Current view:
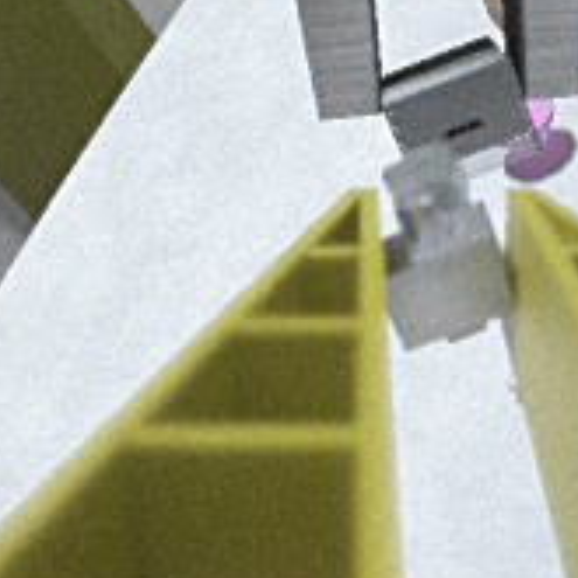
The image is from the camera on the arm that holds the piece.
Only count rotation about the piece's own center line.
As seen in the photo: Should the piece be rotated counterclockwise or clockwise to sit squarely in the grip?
Clockwise
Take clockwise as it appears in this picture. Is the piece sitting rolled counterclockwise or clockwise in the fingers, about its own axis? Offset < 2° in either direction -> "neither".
Counterclockwise
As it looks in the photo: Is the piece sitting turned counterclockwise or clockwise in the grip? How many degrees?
22° counterclockwise
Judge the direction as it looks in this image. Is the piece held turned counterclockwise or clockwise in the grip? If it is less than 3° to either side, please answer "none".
Counterclockwise
